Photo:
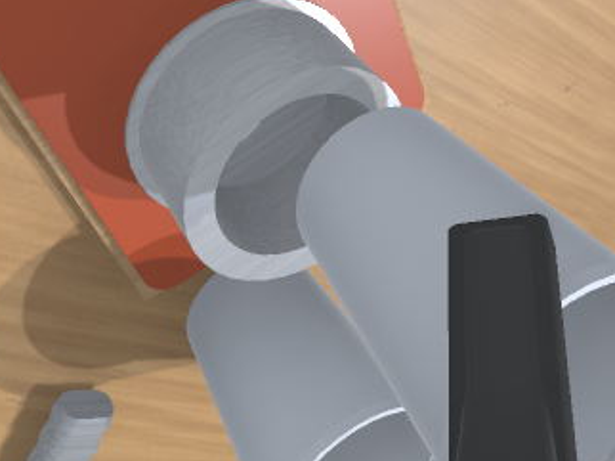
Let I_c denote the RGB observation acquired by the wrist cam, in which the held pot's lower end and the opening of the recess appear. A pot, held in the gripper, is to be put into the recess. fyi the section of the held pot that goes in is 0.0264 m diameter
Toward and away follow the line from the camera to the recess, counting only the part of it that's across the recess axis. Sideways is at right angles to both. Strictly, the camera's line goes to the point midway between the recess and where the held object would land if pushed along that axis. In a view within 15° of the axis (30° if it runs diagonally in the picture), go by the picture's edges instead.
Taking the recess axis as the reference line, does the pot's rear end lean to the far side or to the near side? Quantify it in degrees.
near side, 4.2 deg
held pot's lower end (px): (375, 185)
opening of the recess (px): (302, 175)
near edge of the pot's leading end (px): (334, 134)
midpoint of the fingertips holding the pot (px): (535, 335)
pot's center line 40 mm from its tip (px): (539, 365)
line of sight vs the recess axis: 46.1 deg
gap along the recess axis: 10.3 mm
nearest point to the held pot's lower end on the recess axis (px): (333, 215)
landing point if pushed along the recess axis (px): (342, 147)
